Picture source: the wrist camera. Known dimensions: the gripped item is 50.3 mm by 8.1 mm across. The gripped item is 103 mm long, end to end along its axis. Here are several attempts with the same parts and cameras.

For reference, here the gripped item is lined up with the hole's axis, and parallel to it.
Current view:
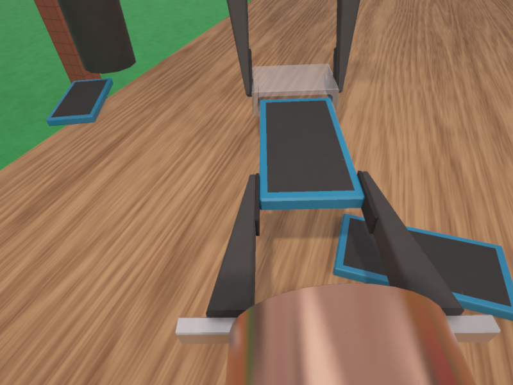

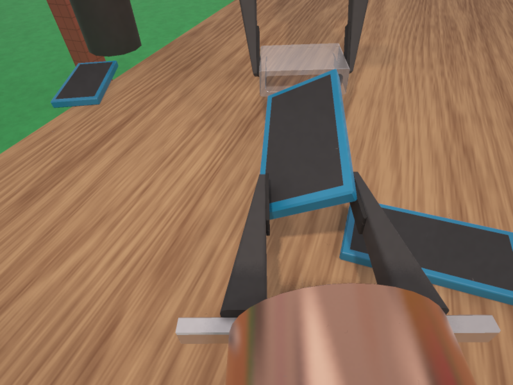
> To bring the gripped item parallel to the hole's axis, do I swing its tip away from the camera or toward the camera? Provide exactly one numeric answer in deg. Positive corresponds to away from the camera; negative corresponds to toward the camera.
6.3
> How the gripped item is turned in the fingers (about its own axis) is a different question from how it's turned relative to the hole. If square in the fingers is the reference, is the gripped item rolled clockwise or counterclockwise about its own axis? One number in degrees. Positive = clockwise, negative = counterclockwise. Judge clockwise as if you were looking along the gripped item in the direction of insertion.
-25.5
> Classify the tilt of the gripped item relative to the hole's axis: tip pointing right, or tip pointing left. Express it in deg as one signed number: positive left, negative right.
-4.5
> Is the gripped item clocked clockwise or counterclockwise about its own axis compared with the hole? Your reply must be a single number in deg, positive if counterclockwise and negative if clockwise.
25.1
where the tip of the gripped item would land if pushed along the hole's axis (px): [301, 84]

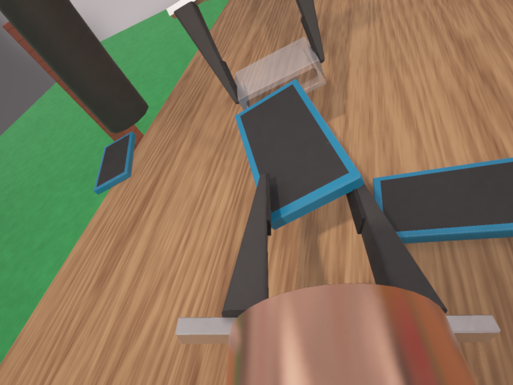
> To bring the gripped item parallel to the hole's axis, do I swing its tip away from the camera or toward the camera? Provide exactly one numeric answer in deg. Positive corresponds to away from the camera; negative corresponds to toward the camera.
2.8
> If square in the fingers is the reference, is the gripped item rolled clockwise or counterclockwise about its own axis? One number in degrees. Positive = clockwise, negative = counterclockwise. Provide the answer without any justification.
-25.8
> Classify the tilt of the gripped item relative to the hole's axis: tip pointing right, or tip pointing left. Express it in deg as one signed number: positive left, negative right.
5.8
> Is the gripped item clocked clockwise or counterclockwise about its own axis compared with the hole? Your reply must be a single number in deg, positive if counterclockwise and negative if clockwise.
3.0
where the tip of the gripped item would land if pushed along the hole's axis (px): [266, 99]

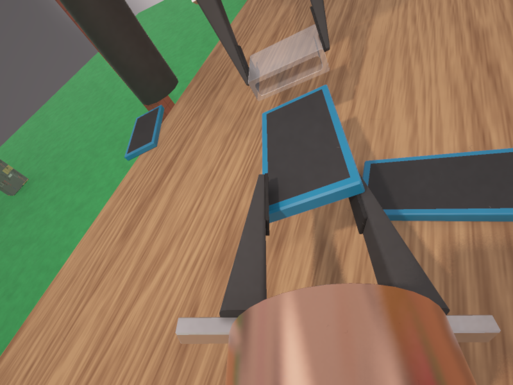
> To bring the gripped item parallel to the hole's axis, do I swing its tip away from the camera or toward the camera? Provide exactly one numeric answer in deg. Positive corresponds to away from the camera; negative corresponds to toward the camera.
-4.6
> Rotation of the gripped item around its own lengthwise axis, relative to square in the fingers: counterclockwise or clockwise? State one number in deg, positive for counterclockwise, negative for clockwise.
24.6
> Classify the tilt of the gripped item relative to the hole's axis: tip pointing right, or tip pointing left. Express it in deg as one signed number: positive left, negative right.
1.3
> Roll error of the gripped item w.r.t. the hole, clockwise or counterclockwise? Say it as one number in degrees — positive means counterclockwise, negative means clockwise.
0.9
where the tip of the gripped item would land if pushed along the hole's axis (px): [292, 82]
